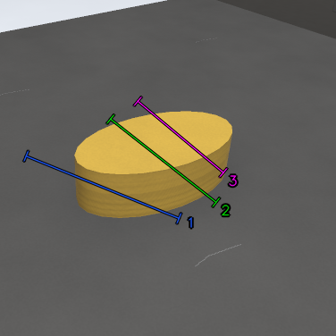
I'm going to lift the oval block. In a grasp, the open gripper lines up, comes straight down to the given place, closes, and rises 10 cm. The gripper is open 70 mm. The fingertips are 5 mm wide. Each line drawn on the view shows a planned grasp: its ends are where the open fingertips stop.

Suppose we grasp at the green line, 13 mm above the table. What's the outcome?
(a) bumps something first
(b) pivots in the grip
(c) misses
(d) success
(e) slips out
d
